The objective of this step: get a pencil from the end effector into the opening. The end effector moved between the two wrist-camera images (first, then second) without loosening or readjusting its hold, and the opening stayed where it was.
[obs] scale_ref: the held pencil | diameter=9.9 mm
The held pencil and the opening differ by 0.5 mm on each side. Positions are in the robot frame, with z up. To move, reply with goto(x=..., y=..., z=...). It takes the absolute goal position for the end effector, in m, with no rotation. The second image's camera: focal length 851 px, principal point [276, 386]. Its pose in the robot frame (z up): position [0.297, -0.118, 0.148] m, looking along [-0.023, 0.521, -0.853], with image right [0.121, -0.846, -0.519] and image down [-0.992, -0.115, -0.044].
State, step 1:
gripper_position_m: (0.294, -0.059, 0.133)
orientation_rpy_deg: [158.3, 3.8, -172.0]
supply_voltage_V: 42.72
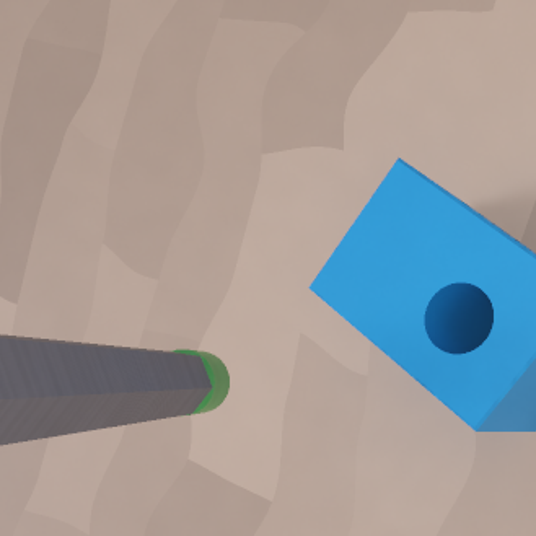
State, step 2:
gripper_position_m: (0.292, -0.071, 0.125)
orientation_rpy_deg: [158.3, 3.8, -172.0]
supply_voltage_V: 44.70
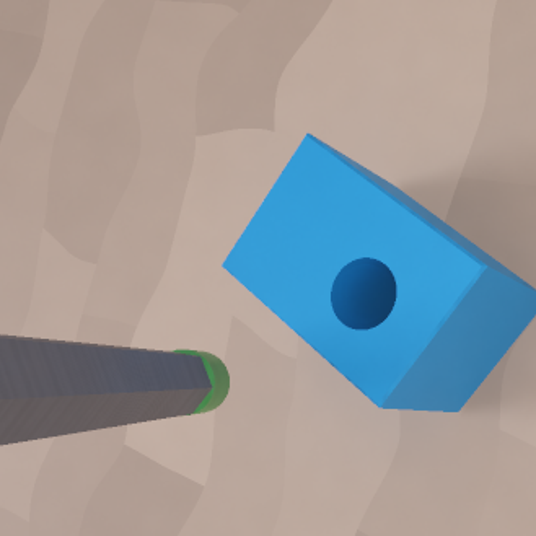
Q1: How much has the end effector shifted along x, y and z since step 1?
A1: (-0.002, -0.012, -0.008)
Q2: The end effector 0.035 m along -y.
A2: goto(x=0.292, y=-0.106, z=0.125)
